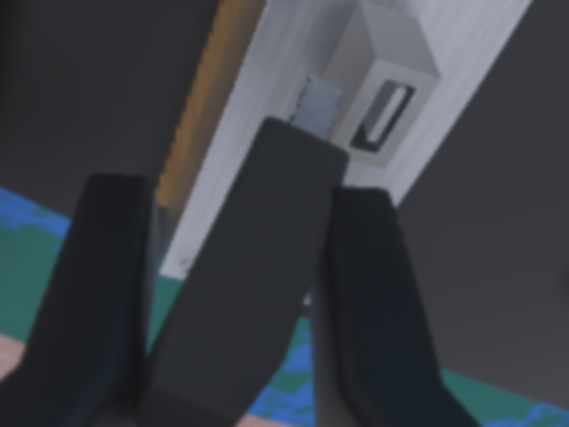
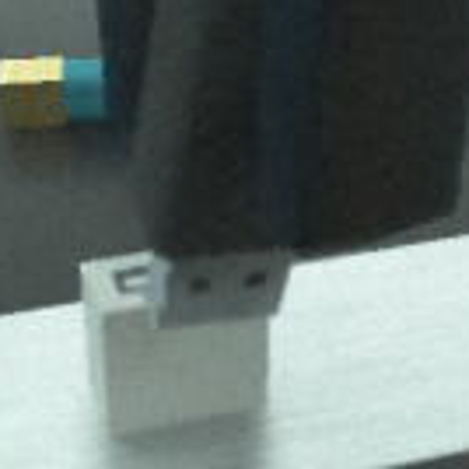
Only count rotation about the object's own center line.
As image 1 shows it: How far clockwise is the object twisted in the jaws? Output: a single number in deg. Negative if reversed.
14
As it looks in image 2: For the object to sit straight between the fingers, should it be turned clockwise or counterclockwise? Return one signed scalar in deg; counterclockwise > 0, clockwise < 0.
14
